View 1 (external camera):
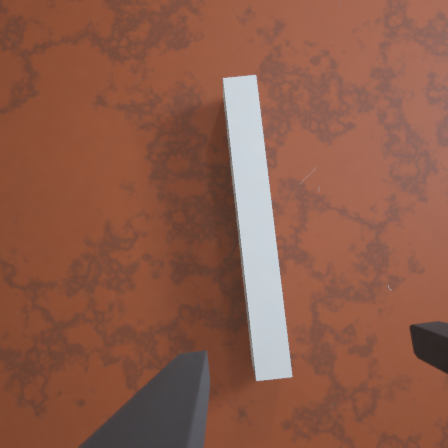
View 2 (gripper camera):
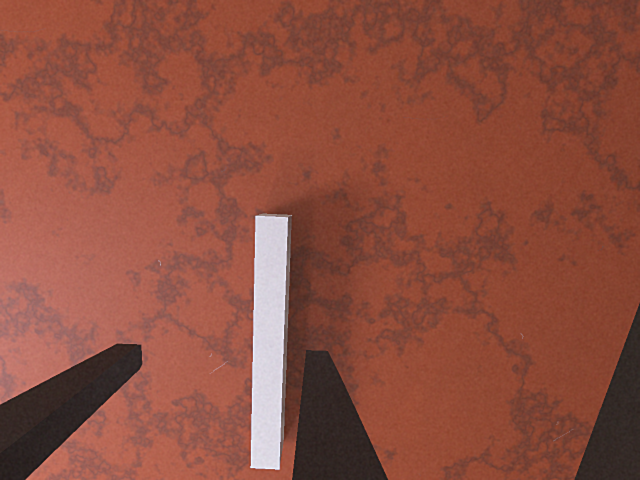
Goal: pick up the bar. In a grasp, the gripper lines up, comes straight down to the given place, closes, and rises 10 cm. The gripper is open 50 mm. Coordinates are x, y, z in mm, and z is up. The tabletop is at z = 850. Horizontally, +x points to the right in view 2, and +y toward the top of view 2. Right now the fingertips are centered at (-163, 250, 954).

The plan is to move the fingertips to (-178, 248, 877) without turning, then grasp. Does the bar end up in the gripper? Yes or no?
No

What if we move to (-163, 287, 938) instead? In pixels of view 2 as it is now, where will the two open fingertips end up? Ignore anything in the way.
(161, 228) and (307, 233)

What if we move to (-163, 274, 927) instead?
(179, 259) and (309, 263)

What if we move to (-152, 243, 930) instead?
(206, 339) and (336, 343)

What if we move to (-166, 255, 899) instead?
(200, 284) and (304, 288)
